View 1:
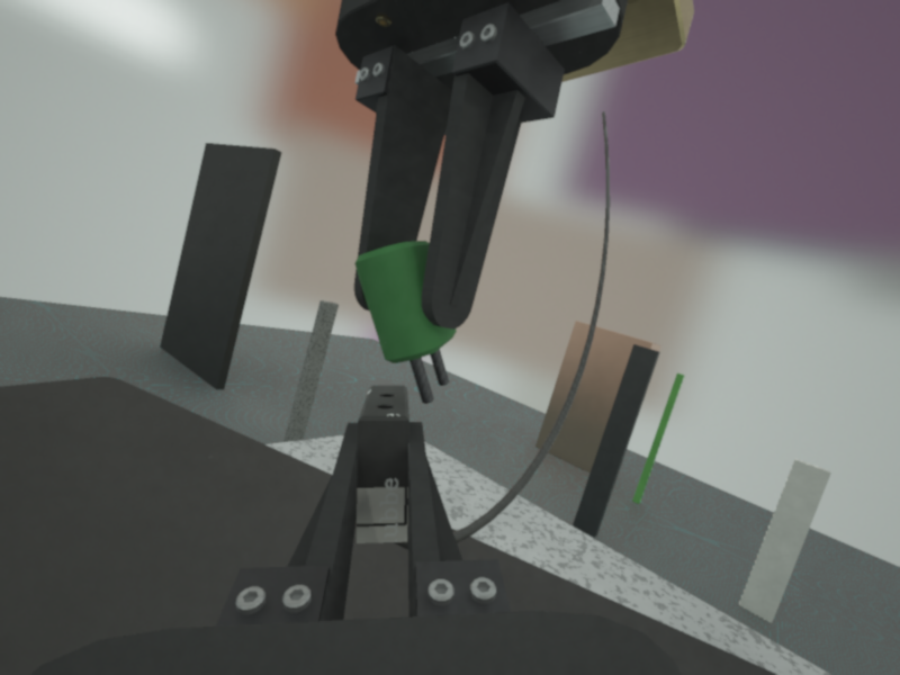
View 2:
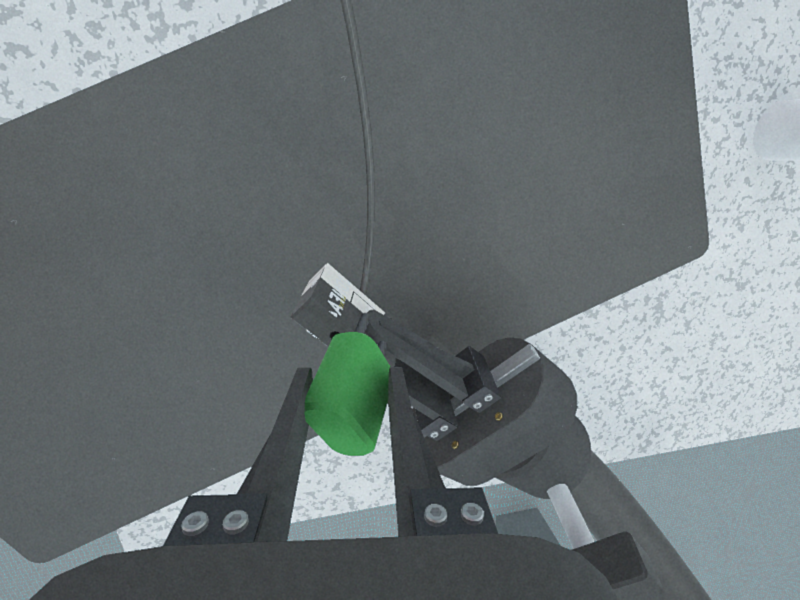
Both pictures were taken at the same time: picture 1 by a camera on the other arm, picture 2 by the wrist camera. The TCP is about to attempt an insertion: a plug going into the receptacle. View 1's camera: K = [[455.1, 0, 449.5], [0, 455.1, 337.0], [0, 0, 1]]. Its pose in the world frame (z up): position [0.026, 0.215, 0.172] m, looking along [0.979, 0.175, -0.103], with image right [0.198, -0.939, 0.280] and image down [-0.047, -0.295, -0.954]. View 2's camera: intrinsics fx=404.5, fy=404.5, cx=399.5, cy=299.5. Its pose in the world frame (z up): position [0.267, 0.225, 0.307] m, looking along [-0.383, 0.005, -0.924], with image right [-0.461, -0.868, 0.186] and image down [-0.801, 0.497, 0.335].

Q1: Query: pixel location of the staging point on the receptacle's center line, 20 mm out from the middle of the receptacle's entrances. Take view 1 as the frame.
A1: (387, 346)

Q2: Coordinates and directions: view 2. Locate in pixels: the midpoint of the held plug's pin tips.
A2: (375, 329)

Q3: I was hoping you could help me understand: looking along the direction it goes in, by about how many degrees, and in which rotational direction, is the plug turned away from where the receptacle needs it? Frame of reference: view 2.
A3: 23.9° clockwise

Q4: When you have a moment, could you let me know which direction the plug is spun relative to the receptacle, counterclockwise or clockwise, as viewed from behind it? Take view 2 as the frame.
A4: Clockwise

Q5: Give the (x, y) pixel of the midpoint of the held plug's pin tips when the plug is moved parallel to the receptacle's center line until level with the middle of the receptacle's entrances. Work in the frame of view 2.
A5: (375, 326)

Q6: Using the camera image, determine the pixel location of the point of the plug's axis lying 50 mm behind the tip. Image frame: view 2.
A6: (340, 423)

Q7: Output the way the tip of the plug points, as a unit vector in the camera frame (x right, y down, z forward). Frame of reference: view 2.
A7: [0.22, -0.66, 0.72]

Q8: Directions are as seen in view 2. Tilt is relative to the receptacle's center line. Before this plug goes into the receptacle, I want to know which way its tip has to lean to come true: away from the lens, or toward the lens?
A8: Away from the lens

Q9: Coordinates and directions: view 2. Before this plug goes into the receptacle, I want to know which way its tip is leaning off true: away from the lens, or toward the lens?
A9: Toward the lens

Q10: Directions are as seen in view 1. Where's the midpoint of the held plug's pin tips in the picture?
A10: (436, 392)

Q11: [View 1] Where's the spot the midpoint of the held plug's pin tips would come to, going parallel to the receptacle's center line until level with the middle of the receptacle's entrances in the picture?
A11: (436, 400)

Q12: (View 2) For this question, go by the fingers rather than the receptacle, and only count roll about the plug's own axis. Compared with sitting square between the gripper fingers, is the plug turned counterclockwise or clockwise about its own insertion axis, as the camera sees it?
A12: Counterclockwise

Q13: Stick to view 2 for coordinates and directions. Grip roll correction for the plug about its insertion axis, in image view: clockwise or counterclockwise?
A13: clockwise

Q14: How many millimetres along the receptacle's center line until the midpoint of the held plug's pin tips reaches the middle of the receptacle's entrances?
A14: 3.0 mm

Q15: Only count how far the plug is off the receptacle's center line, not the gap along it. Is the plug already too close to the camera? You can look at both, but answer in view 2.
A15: Yes

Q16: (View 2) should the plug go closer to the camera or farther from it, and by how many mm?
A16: farther from the camera, 15.5 mm

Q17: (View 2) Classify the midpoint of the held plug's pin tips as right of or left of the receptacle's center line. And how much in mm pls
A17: Right, 10.0 mm

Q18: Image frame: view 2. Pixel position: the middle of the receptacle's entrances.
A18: (350, 348)

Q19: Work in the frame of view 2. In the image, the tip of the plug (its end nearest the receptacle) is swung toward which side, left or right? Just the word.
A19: right

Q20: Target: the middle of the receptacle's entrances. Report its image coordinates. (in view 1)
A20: (386, 400)

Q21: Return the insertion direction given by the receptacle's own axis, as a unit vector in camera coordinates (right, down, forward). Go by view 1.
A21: [-0.03, 1.00, 0.08]
